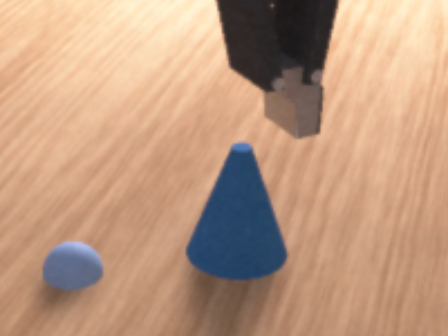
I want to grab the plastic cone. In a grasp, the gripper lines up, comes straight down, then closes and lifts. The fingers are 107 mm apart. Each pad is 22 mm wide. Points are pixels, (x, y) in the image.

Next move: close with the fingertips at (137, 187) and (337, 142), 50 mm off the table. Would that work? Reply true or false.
true
